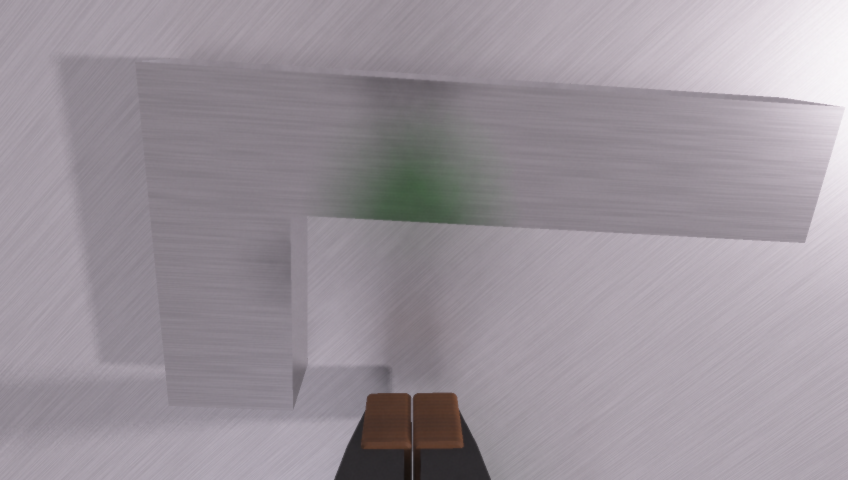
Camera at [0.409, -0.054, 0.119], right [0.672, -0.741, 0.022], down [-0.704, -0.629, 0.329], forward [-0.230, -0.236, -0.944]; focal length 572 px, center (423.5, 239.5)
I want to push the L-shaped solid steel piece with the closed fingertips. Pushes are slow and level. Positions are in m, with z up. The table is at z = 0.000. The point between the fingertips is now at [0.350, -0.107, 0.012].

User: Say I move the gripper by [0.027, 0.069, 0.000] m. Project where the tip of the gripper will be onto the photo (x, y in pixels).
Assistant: [230, 117]

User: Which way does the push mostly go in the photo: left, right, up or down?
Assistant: up

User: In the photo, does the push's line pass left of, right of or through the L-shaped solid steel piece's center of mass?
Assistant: Left of it

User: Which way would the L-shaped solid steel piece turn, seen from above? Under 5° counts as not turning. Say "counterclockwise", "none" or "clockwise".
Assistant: clockwise

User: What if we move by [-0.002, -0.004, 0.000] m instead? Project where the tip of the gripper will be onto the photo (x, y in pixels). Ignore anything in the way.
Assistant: [420, 436]
